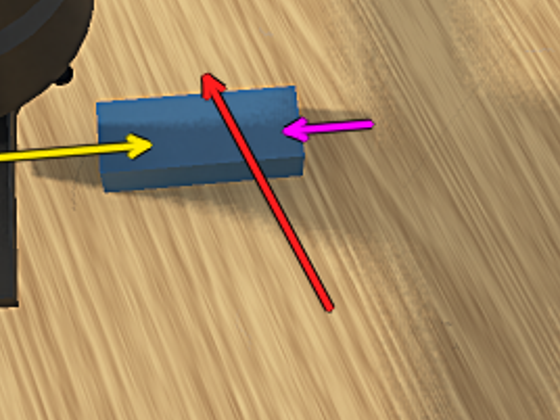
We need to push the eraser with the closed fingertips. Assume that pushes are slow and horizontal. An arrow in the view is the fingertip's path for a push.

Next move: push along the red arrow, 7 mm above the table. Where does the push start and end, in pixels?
From (329, 308) to (206, 77)

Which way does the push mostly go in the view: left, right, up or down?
up

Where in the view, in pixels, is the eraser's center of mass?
(199, 139)

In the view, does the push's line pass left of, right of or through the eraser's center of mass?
Right of it

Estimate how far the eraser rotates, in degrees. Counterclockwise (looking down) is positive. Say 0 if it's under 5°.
54
